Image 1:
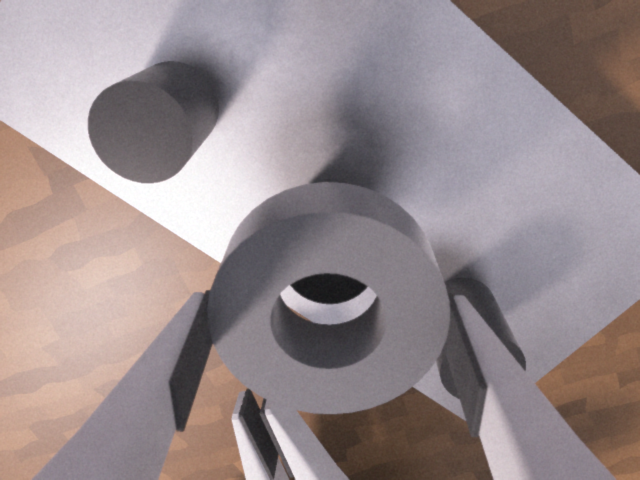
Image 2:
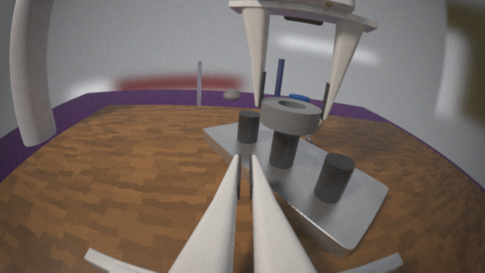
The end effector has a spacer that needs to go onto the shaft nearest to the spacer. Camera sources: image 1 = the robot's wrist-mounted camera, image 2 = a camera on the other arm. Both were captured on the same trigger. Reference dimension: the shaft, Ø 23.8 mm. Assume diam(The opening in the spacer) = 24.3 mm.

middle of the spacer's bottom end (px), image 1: [328, 282]
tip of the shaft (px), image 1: [329, 264]
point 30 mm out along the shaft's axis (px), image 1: [328, 337]
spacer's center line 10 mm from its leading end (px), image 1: [328, 305]
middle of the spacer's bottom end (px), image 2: [288, 123]
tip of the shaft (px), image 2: [287, 132]
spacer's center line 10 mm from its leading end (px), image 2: [290, 112]
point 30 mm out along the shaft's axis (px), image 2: [293, 98]
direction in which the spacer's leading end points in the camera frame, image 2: [-0.09, 0.91, 0.42]
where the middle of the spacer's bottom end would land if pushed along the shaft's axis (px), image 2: [287, 132]
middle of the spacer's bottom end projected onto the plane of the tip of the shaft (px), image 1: [328, 265]

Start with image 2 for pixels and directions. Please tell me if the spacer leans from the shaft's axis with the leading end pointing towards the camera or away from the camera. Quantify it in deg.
0 deg
